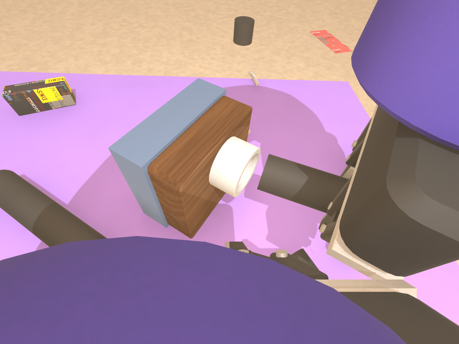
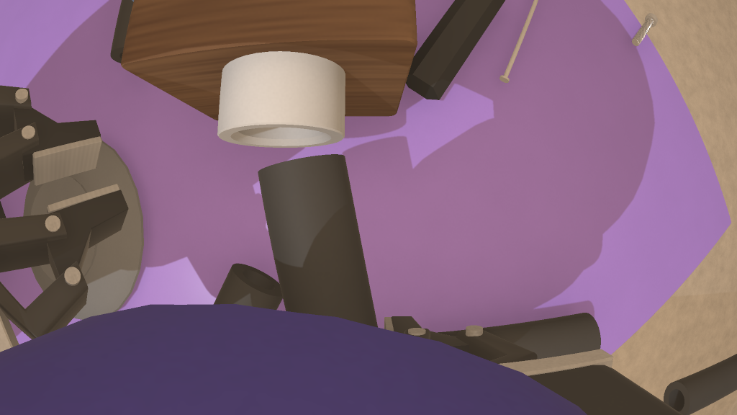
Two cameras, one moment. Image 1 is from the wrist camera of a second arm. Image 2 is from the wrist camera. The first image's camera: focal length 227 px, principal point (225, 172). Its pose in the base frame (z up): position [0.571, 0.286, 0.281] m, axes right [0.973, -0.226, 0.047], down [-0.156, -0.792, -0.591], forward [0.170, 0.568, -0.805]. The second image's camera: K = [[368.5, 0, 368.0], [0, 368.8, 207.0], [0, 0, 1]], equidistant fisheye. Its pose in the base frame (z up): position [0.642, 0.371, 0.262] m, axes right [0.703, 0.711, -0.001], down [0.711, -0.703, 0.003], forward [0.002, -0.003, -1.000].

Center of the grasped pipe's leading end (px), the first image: (263, 171)
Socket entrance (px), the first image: (248, 173)
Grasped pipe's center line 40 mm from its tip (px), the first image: (323, 191)
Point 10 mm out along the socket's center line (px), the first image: (261, 180)
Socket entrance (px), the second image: (281, 137)
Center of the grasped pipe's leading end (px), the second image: (301, 164)
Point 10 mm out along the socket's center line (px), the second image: (280, 172)
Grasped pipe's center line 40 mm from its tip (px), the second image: (329, 305)
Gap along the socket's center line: 7.9 mm
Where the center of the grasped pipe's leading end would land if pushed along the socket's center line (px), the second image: (301, 136)
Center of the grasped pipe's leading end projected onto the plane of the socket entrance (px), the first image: (252, 166)
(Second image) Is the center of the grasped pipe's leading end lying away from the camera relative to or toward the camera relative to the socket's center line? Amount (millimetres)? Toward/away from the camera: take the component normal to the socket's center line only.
Toward, 2.0 mm
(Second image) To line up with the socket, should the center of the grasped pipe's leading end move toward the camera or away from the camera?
Away
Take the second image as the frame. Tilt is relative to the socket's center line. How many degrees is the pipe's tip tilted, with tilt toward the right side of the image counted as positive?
-10.7°
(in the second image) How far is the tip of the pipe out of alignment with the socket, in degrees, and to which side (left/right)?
10.7 degrees, left
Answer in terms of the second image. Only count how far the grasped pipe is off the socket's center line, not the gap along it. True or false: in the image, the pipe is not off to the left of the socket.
True
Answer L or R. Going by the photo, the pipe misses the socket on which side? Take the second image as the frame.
R
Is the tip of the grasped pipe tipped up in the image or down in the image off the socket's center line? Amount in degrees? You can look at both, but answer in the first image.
Down, 8.3 degrees
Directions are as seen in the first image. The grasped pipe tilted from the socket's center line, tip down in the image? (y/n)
Yes
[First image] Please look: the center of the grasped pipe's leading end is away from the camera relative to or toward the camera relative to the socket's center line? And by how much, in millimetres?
Away, 3.1 mm
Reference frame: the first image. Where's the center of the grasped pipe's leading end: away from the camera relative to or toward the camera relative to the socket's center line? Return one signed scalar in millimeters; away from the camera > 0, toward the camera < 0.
+3.1
